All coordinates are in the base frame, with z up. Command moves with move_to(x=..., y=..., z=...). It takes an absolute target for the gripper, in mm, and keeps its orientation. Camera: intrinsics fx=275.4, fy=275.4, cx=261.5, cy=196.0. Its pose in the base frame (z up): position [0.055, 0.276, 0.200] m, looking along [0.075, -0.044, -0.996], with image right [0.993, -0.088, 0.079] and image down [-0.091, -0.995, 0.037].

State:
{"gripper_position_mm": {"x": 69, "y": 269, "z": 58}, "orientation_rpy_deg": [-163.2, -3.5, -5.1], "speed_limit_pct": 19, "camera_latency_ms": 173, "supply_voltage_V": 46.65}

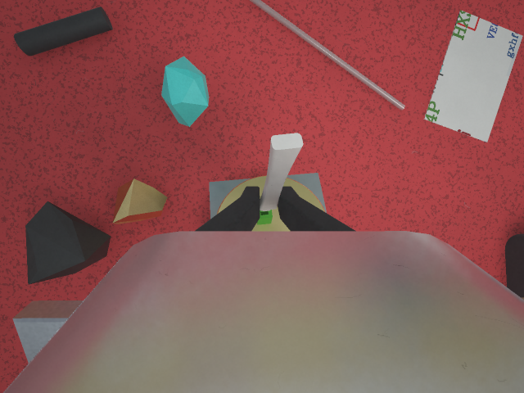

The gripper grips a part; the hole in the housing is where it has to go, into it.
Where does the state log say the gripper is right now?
{"x": 69, "y": 269, "z": 58}
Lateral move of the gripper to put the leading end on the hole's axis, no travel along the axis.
move_to(x=69, y=271, z=57)
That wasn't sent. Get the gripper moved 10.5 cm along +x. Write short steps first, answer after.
Now at {"x": 69, "y": 269, "z": 58}
Move by {"x": 105, "y": 0, "z": 0}
x: 69 + 105 = 174
y: 269 + 0 = 269
z: 58 + 0 = 58
Final answer: move_to(x=174, y=269, z=58)
